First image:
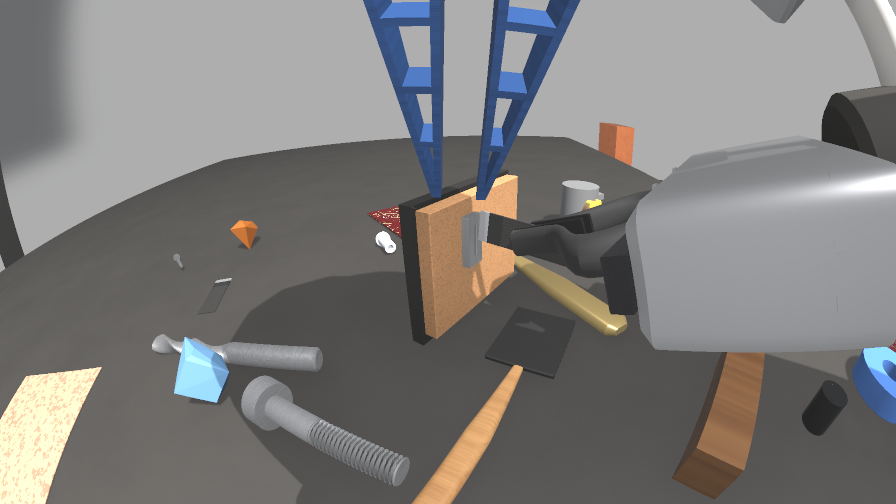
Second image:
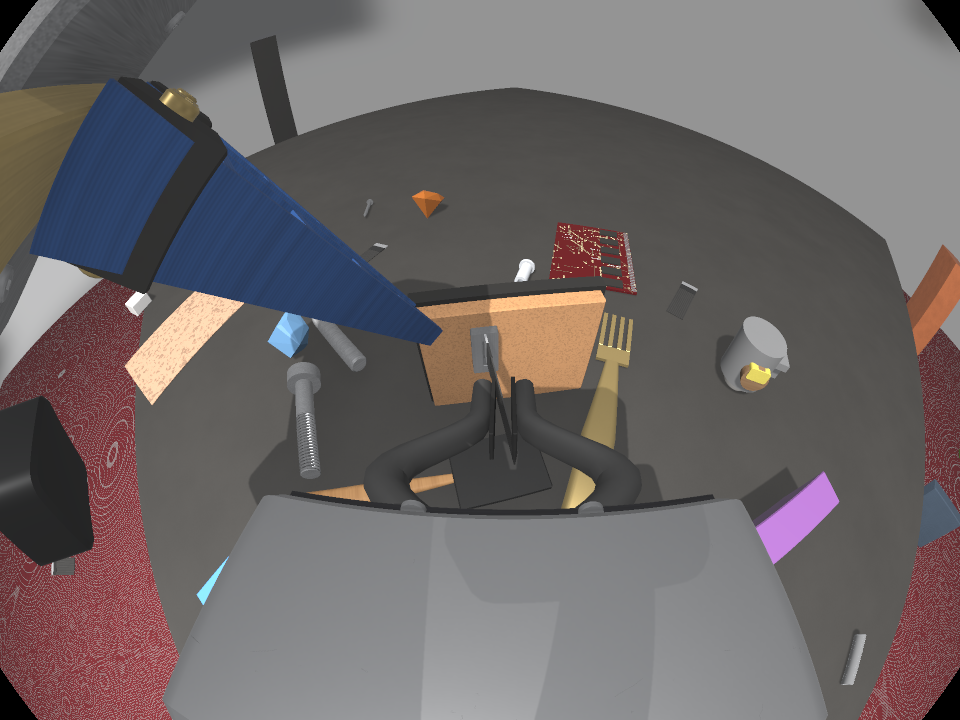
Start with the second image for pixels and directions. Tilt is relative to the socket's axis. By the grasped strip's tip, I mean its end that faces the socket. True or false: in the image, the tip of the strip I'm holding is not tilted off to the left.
False

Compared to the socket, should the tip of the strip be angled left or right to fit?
Right.

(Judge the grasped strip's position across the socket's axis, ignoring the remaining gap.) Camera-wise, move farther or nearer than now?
Farther

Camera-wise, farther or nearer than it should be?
Nearer

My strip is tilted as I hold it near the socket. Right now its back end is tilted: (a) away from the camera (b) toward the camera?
a
